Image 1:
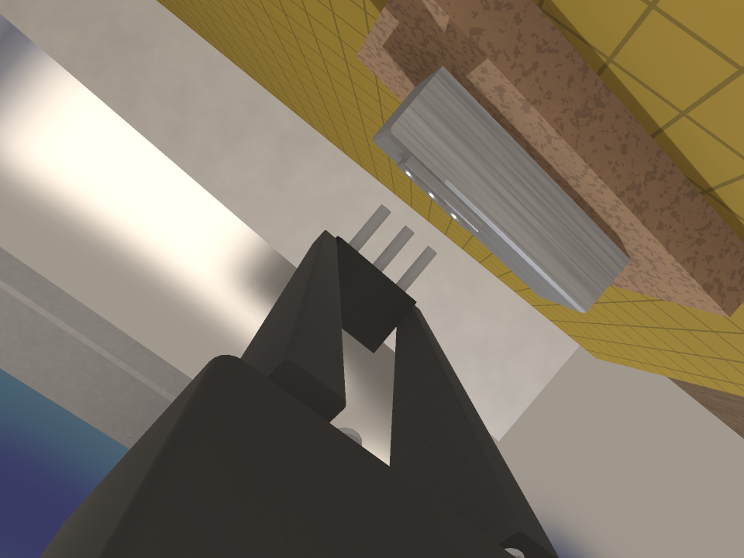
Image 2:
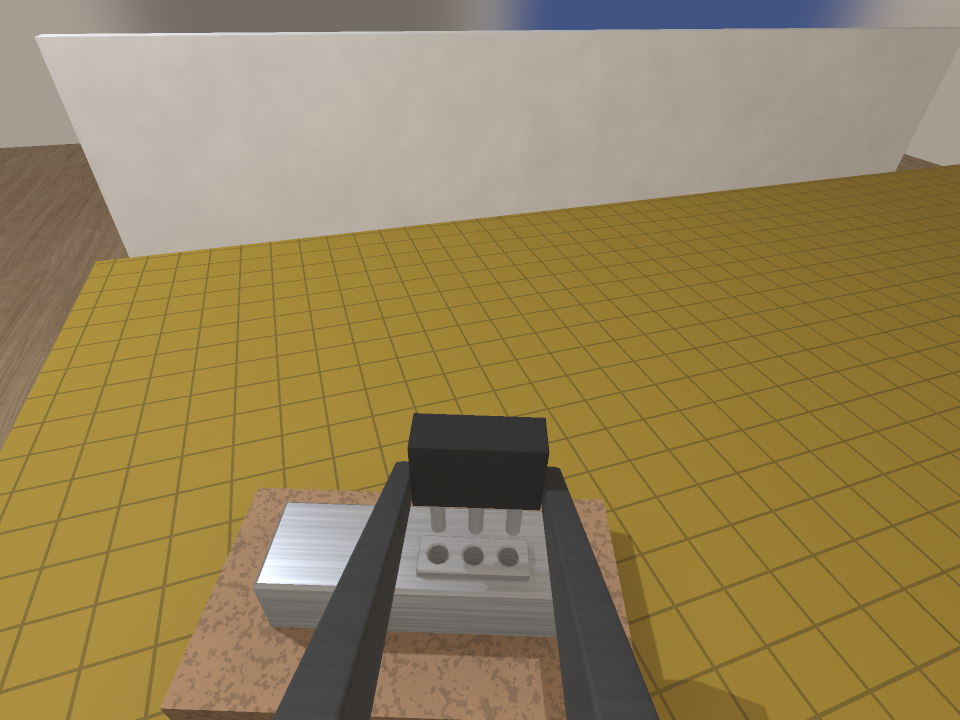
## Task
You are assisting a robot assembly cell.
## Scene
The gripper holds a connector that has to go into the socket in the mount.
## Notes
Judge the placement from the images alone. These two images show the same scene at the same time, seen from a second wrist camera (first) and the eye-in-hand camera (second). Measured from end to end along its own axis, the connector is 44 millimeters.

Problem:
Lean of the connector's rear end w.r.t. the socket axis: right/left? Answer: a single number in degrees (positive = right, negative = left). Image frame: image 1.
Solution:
0
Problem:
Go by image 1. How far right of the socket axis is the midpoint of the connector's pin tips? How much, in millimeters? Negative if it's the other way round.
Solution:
0
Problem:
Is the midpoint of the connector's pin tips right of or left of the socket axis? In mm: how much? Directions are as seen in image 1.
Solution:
0 mm
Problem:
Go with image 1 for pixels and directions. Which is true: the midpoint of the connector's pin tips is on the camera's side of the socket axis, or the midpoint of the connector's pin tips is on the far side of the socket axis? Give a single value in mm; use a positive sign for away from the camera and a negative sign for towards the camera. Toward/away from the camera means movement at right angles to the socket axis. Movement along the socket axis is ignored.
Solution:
0
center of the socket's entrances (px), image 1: [436, 198]
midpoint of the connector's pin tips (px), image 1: [409, 229]
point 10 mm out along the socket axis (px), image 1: [419, 219]
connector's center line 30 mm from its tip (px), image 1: [358, 290]
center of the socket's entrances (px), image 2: [473, 554]
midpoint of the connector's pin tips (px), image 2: [475, 527]
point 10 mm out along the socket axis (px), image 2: [474, 537]
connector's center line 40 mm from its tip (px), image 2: [478, 442]
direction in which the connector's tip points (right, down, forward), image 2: [-0.03, 0.79, 0.61]
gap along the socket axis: 15 mm
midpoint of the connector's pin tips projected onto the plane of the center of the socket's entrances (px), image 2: [474, 554]
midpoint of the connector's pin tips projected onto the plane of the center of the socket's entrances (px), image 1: [436, 198]
